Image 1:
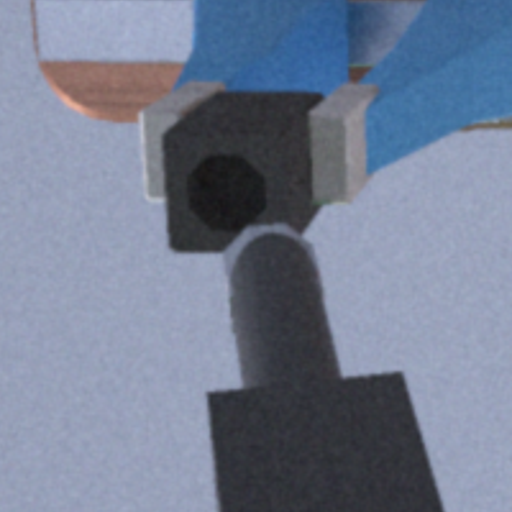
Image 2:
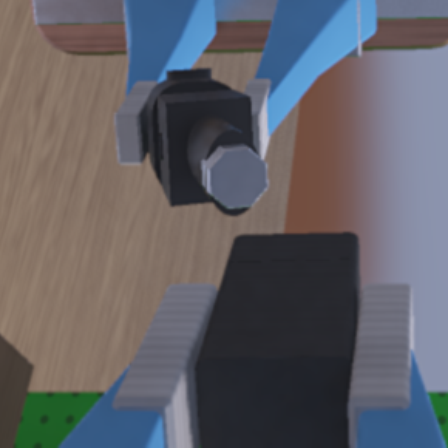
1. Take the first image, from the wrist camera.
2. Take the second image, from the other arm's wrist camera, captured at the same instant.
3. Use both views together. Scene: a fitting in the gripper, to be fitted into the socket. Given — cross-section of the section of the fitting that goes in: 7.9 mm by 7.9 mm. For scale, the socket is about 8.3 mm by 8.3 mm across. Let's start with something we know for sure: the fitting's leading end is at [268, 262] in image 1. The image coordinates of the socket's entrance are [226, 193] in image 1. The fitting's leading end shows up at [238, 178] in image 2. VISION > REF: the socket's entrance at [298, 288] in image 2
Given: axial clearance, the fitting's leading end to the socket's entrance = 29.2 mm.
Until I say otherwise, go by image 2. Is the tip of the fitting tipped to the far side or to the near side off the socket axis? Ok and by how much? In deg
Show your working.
Tip at [238, 178]
50 mm back along its center line: [200, 140]
If it were straight, that would be at [275, 69]
The difference has a component of 79.2 px to the far side
At about 5.25 px/mm, that's 79.2 / 5.25 = 15.1 mm
Its rear end leans asin(15.1 / 50) = 18° that way, so its tip points to the near side
Answer: Near side, 18 degrees
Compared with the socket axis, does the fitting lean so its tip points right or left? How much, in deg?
Right, 11 degrees
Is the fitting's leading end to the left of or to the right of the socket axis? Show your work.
Tip at [238, 178], socket at [298, 288]
Gap along the axis ≈ 29.2 mm
Pushed straight in, it lands at [202, 285]
Its miss has a component of 93.8 px left
Scale that way ≈ 9.31 px/mm
Offset = 93.8 / 9.31 = 10.1 mm
Answer: Left
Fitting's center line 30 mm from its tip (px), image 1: [306, 456]
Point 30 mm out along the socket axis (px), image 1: [152, 270]
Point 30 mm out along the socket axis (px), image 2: [315, 179]
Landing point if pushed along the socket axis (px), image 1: [323, 188]
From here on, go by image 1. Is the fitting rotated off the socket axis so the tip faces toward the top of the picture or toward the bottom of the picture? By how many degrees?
Up, 14 degrees
